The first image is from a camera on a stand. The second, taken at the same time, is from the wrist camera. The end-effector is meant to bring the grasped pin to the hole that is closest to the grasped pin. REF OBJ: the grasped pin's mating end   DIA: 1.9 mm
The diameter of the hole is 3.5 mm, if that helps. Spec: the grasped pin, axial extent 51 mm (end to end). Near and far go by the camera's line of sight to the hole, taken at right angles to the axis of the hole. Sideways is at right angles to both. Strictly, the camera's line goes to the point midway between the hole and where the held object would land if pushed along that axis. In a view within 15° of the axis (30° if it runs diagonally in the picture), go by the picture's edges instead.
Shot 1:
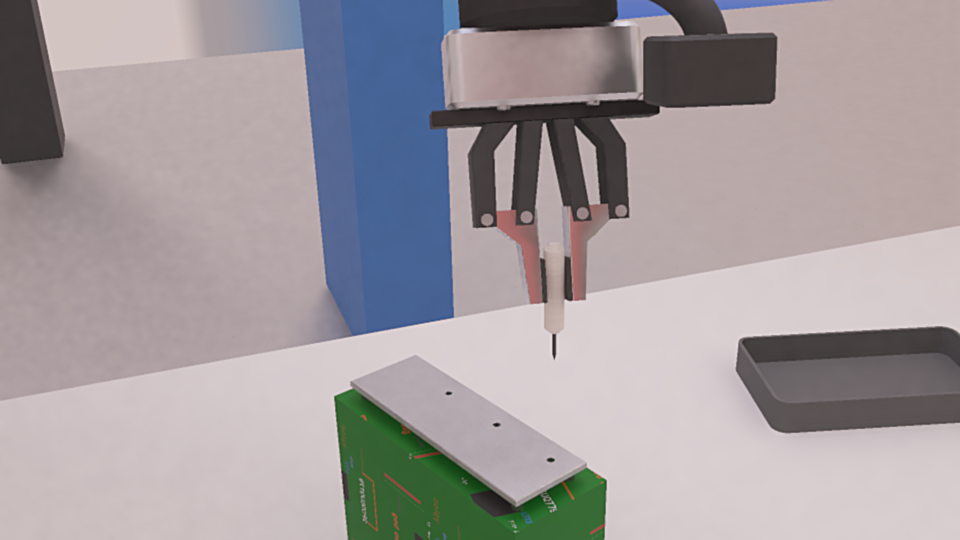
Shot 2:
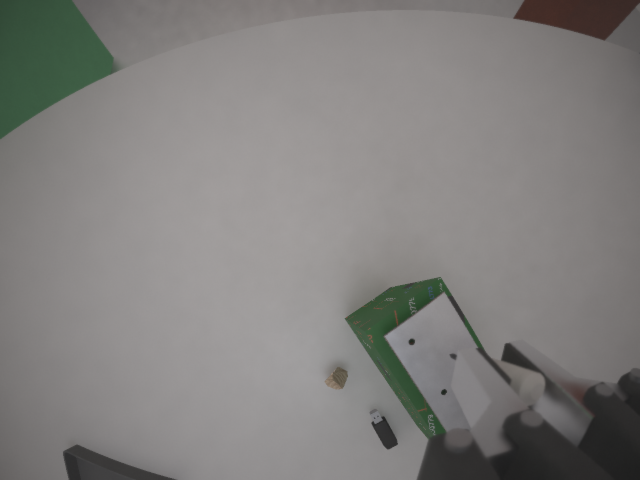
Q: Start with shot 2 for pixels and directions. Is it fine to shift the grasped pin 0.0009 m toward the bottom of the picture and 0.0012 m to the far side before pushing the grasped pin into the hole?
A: Yes. It's already straight, so go ahead.
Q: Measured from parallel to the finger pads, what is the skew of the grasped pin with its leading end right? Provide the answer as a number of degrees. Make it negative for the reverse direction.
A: 0
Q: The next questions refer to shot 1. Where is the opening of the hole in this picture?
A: (550,459)
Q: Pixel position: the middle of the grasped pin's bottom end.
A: (554,360)
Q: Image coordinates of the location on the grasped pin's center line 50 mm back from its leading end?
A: (554,245)
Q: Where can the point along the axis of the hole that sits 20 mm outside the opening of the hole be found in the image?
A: (551,420)
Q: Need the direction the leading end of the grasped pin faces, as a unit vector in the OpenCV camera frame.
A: [0.03, 0.92, 0.39]
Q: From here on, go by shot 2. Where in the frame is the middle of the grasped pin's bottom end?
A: (449,354)
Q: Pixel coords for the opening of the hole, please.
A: (411,341)
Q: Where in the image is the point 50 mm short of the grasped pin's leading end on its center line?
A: (536,390)
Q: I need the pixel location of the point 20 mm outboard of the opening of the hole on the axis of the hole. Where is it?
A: (424,347)
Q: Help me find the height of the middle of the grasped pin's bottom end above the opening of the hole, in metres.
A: 0.0496 m
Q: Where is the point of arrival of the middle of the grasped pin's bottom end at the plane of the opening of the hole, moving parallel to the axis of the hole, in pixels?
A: (410,339)
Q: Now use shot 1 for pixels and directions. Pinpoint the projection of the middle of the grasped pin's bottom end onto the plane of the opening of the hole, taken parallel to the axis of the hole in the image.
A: (552,461)
